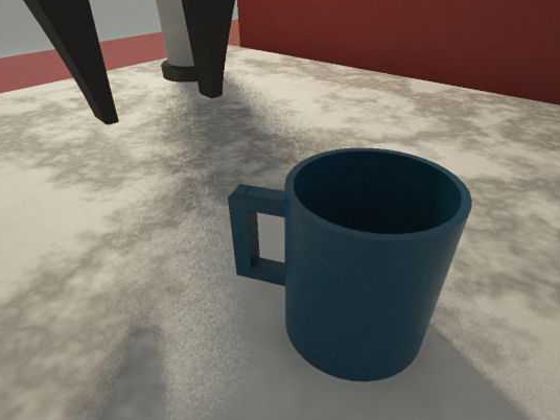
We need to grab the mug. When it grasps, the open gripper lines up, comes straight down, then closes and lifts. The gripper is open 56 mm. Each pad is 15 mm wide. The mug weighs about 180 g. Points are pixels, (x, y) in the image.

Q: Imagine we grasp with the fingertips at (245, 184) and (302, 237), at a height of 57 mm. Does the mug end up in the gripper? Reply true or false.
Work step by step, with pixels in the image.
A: Way in: a finger hits the mug at (294, 189).
Answer: false
